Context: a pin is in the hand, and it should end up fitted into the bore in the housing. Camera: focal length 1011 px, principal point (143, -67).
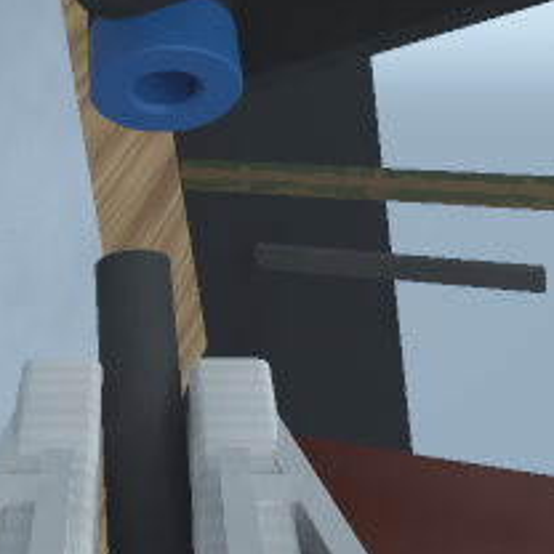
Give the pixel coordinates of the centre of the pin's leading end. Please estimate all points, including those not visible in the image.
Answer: (132, 263)
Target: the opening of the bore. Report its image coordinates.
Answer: (166, 92)
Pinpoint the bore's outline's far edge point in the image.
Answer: (166, 110)
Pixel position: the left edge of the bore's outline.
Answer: (133, 94)
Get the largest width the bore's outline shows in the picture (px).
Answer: 66 px
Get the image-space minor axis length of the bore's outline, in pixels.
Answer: 36 px
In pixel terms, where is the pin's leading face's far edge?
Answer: (134, 276)
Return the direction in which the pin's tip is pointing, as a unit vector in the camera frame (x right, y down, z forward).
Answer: [-0.07, -0.79, 0.61]
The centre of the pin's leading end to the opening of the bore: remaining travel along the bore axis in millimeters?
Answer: 28.7 mm
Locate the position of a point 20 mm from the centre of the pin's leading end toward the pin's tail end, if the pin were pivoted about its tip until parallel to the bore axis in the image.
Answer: (140, 430)
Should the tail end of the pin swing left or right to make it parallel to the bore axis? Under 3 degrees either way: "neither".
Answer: neither
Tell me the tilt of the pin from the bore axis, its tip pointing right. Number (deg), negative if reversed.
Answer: -1.3
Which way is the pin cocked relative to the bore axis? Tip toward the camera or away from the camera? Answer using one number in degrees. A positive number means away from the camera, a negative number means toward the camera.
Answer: -4.2
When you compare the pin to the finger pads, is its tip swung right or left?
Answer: Left
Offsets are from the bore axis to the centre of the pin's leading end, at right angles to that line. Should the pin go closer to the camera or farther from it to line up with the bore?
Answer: Farther
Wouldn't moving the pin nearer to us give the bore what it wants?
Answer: No
